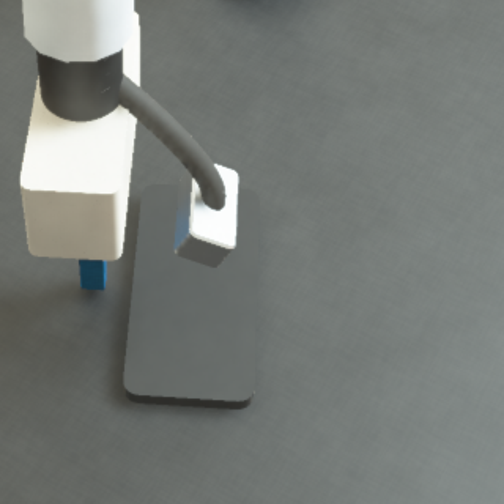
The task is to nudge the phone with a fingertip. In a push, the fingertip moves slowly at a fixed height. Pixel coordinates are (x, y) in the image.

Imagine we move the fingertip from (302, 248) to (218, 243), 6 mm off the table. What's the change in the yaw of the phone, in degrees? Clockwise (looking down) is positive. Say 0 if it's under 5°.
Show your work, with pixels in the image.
In the image, it goes mostly left.
The center of mass is at (194, 290).
The push's line passes above the center of mass.
Pushing left, above the center of mass, turns it counterclockwise.
Answer: -17
